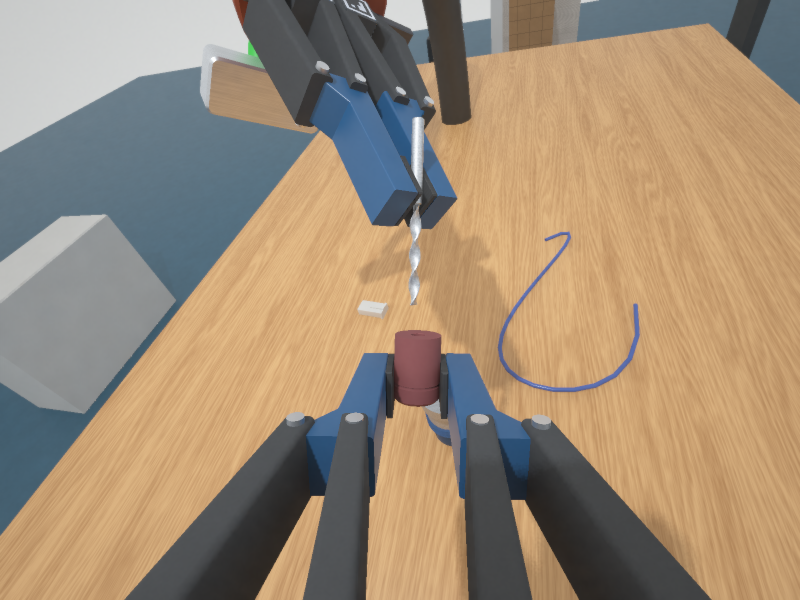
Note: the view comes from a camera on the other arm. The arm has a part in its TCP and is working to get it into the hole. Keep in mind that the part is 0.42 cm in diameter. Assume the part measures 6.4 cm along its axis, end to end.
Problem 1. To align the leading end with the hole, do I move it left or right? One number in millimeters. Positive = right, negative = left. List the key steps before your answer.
Leading end at (413, 304), hole at (418, 334)
Gap along the axis ≈ 10.4 mm
Pushed straight in, it lands at (412, 333)
Its miss has a component of 5.4 px left
Scale that way ≈ 2.78 px/mm
Offset = 5.4 / 2.78 = 1.9 mm
Answer: 1.9
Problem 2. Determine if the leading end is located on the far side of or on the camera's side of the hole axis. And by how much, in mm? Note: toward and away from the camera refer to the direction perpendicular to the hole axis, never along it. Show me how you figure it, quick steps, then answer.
Leading end at (413, 304), hole at (418, 334)
Gap along the axis ≈ 10.4 mm
Pushed straight in, it lands at (412, 333)
Its miss has a component of 1.4 px away from the camera
Scale that way ≈ 0.56 px/mm
Offset = 1.4 / 0.56 = 2.5 mm
Answer: Far side, 2.5 mm
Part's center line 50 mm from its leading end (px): (417, 161)
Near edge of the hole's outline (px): (418, 336)
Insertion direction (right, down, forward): [-0.02, 0.99, 0.12]
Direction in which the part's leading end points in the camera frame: [-0.02, 0.99, 0.12]
